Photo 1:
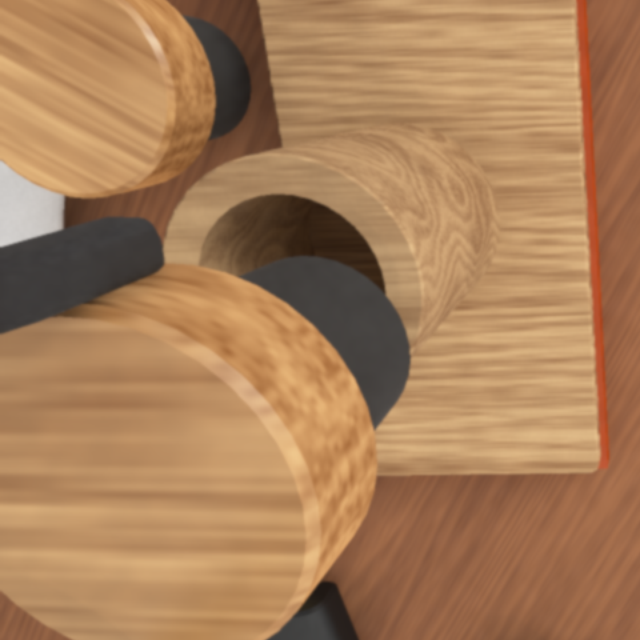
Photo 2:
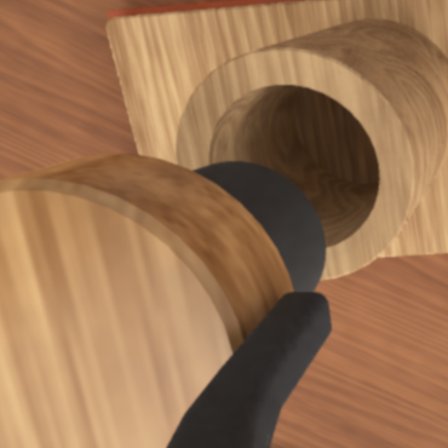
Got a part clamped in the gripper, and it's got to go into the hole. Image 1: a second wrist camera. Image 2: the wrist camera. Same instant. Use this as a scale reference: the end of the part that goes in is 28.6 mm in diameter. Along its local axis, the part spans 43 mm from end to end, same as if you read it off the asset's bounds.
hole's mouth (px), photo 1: (292, 289)
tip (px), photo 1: (320, 346)
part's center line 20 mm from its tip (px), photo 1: (245, 404)
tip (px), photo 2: (244, 243)
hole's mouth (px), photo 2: (294, 170)
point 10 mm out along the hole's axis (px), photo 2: (272, 187)
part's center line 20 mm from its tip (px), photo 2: (178, 286)
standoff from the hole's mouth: 11.9 mm
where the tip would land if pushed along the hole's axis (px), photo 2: (272, 218)
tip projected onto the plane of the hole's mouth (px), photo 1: (350, 322)
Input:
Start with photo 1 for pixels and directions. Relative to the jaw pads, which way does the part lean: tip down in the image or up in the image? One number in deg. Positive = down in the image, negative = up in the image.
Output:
-2
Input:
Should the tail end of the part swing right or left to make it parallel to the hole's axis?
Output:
right
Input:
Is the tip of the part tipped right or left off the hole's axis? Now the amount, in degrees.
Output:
4 deg right
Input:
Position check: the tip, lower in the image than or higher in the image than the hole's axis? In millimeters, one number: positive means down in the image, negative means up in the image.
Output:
+5.3
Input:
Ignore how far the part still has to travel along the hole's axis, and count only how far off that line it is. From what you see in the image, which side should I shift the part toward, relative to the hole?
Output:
The left
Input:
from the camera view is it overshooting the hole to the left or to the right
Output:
to the right
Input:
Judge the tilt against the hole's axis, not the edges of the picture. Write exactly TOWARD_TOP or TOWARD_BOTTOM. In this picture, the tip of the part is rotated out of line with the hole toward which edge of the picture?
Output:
TOWARD_TOP
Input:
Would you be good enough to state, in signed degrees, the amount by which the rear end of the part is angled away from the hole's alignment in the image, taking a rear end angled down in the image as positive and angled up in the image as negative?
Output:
+2°
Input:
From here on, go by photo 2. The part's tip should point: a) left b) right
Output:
a
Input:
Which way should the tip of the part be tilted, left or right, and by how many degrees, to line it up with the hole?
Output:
Left, 2 degrees
